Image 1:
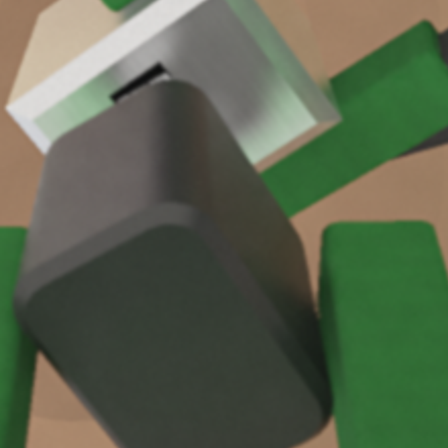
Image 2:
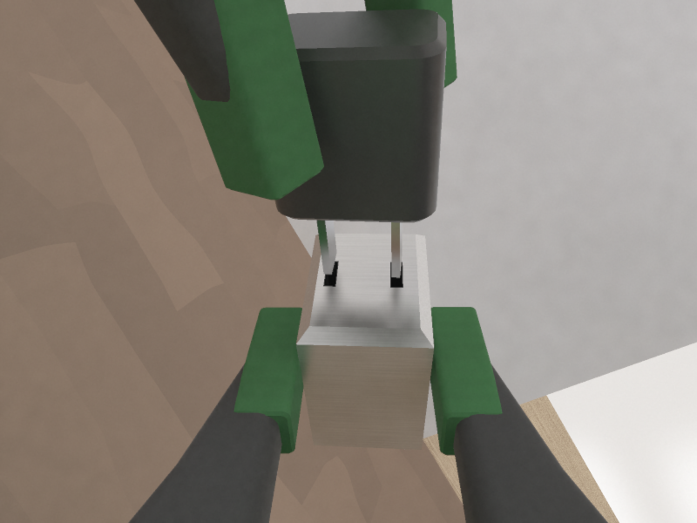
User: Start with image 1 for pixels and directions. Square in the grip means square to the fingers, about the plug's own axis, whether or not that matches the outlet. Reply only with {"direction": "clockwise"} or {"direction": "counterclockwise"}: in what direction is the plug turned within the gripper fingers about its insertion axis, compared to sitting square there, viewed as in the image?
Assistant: {"direction": "counterclockwise"}

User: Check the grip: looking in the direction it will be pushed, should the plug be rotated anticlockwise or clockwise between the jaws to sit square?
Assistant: It should be rotated clockwise between the jaws.

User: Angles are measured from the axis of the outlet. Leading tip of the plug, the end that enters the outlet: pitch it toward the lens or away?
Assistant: Away

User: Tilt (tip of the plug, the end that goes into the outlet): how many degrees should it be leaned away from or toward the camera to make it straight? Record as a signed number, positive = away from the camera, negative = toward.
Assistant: 2°

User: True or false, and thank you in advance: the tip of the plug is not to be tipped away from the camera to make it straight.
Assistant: False

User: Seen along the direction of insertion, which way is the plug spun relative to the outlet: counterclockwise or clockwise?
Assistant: It's spun clockwise.

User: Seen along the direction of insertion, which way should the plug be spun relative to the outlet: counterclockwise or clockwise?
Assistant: It should be spun counterclockwise.

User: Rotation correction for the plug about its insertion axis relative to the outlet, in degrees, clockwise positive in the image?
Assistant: -4
